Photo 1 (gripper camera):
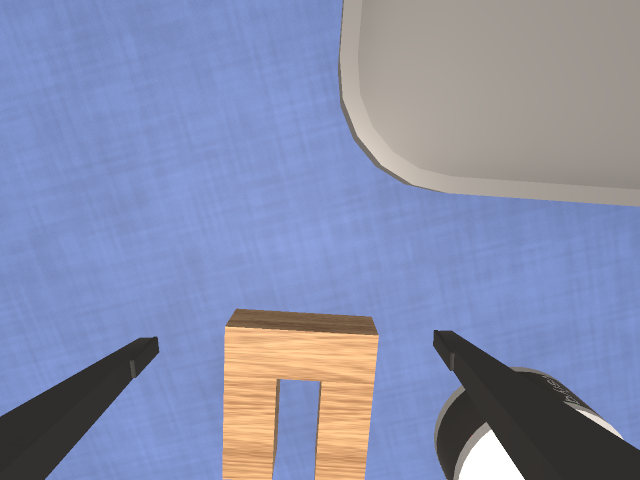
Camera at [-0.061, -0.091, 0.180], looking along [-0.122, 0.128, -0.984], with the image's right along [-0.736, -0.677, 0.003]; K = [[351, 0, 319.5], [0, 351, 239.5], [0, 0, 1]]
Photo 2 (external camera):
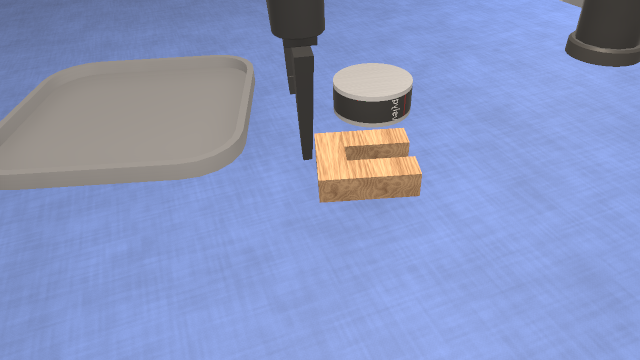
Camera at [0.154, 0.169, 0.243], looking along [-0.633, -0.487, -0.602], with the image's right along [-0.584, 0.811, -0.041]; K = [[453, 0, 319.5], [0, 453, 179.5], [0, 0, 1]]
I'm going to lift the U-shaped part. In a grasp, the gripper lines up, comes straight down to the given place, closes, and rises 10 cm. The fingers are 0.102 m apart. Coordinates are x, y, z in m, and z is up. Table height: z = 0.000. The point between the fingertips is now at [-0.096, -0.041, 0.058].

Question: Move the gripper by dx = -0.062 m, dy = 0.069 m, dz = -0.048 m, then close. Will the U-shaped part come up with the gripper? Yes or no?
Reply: Yes

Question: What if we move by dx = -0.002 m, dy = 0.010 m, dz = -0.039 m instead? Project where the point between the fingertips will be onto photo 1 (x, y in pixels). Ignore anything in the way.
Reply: [290, 320]

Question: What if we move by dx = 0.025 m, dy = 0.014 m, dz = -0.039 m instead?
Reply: [243, 290]

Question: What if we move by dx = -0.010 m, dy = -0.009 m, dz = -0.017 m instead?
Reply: [330, 323]

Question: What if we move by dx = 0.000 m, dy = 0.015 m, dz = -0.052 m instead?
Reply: [282, 315]
